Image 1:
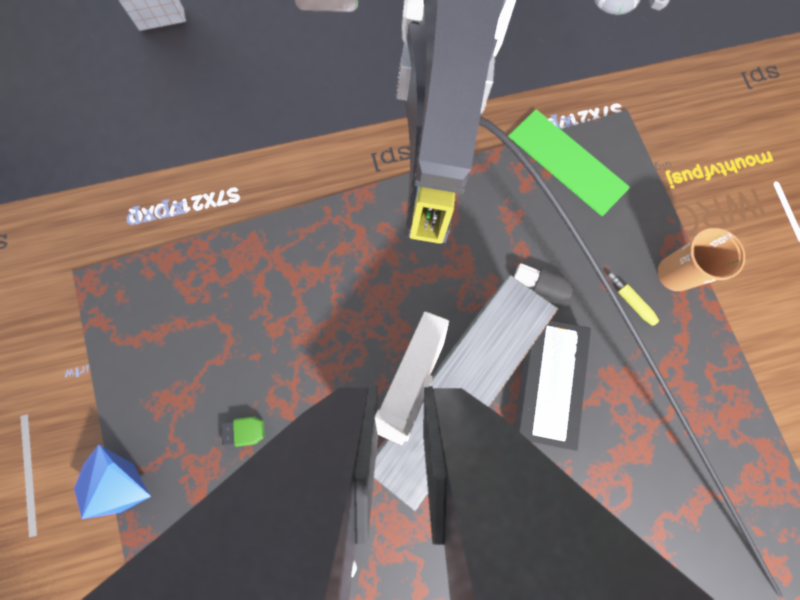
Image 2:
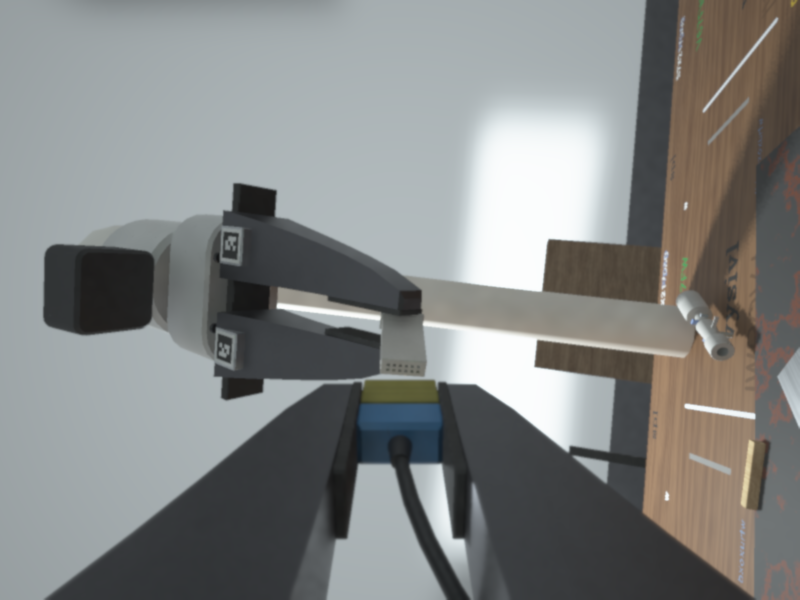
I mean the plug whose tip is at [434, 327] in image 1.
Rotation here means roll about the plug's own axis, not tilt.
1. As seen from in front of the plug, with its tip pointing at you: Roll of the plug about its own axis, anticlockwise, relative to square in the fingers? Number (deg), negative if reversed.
1
